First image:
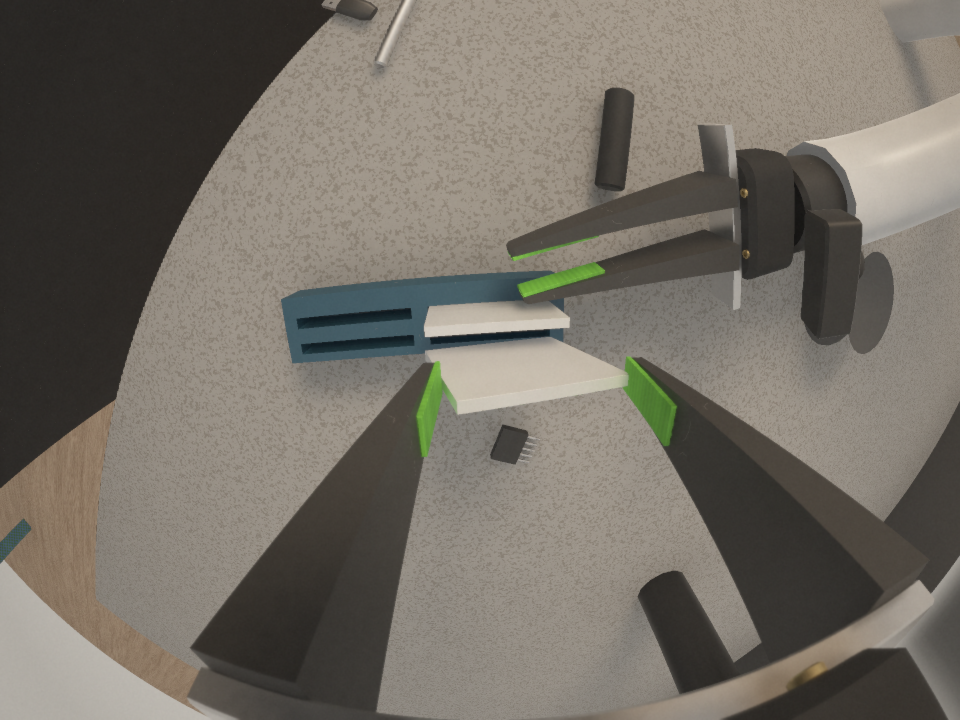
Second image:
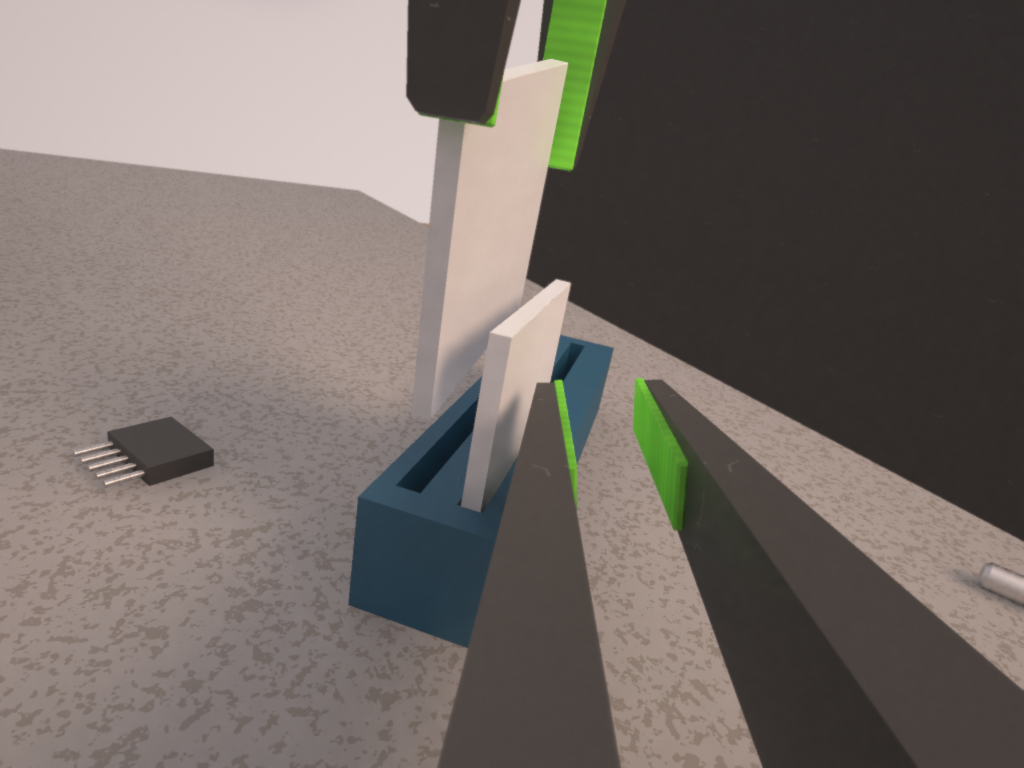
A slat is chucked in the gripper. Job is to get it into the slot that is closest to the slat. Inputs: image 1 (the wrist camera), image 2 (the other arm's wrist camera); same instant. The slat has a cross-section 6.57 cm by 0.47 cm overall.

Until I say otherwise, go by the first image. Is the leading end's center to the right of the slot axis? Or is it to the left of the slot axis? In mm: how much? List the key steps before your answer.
Leading end at x=490, y=347, slot at x=490, y=334
Gap along the axis ≈ 23.6 mm
Pushed straight in, it lands at x=486, y=334
Its miss has a component of 4.1 px left
Scale that way ≈ 1.8 px/mm
Offset = 4.1 / 1.8 = 2.3 mm
Final answer: 2.3 mm left
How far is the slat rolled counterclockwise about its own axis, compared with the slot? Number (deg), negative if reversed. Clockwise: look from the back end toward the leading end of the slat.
-1
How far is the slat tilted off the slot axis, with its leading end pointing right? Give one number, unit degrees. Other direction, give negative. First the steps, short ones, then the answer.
Leading end at x=490, y=347
50 mm back along its center line: x=529, y=376
If it were straight, that would be at x=503, y=387
The difference has a component of 28.7 px right
At about 2.63 px/mm, that's 28.7 / 2.63 = 10.9 mm
Its back end leans asin(10.9 / 50) = 13° that way, so its leading end points left
Final answer: -13
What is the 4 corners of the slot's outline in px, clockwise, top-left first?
x=429, y=333, x=549, y=325, x=549, y=336, x=430, y=344
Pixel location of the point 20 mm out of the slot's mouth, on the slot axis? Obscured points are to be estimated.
x=494, y=345
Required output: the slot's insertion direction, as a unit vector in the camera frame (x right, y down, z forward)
[-0.07, -0.33, 0.94]
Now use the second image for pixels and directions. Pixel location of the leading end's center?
x=474, y=352
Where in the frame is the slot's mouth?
x=458, y=432
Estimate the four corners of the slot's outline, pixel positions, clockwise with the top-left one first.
x=485, y=390, x=503, y=395, x=420, y=493, x=395, y=485
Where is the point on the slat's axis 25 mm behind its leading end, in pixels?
x=487, y=267
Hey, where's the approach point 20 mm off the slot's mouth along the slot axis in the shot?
x=469, y=366
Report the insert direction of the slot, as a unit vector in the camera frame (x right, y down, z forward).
[-0.17, 0.91, 0.37]
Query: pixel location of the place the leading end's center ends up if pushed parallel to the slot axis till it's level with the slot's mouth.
x=462, y=429
